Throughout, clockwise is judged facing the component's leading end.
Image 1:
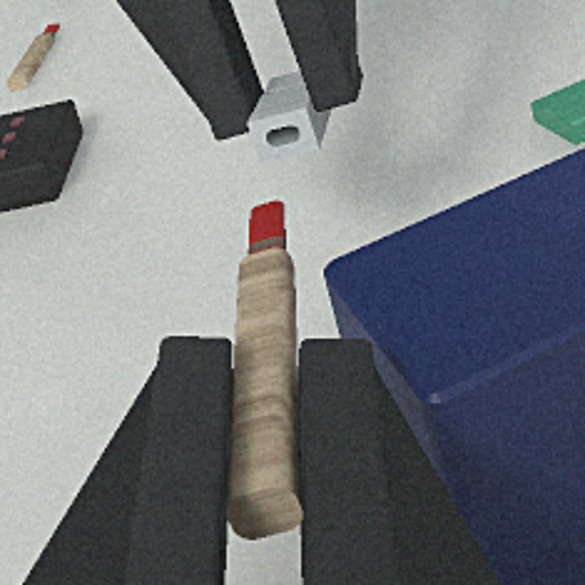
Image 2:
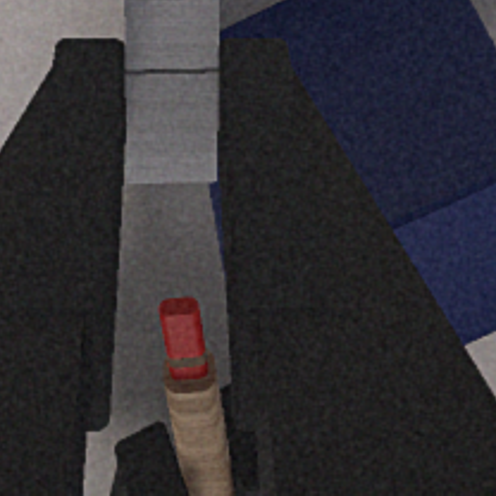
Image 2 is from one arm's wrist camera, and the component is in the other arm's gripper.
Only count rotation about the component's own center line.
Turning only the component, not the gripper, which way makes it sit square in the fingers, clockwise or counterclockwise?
counterclockwise
